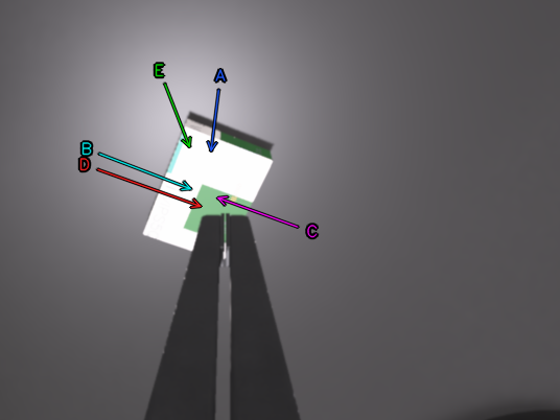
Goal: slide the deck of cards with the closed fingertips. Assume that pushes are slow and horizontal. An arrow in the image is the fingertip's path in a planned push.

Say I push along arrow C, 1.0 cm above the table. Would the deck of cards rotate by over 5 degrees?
No.

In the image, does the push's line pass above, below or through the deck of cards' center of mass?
Through it

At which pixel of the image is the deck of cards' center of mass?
(206, 193)

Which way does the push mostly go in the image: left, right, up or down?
left
